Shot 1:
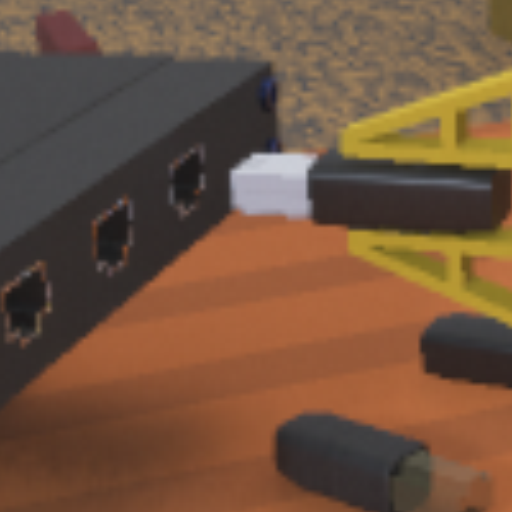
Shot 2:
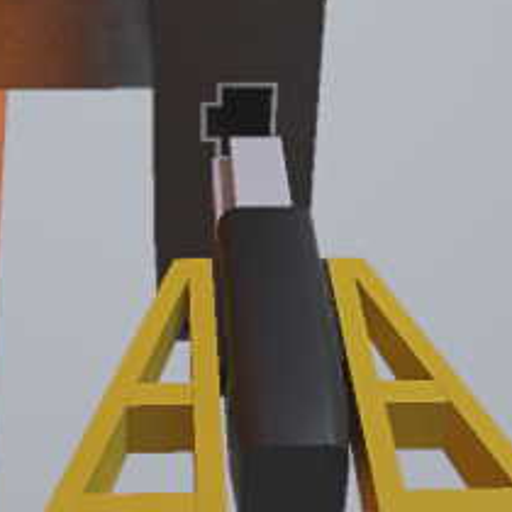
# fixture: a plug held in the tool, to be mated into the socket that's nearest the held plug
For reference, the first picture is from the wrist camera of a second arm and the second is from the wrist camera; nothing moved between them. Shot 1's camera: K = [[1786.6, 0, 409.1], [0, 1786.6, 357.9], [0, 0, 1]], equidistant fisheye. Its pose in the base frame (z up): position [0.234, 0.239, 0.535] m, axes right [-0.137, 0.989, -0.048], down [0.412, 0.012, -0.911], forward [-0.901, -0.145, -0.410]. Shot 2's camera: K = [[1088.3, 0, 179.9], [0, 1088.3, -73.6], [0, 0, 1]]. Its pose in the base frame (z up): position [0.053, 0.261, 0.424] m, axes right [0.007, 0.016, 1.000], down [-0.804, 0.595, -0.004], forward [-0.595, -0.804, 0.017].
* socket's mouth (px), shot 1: (187, 177)
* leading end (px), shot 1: (244, 179)
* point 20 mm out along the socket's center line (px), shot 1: (289, 182)
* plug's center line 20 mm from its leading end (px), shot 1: (349, 185)
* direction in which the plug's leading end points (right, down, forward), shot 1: [-0.95, -0.09, 0.31]
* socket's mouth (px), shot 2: (246, 121)
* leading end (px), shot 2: (253, 171)
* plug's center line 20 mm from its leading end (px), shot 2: (267, 279)
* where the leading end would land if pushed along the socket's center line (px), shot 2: (247, 120)
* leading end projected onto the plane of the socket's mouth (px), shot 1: (186, 176)
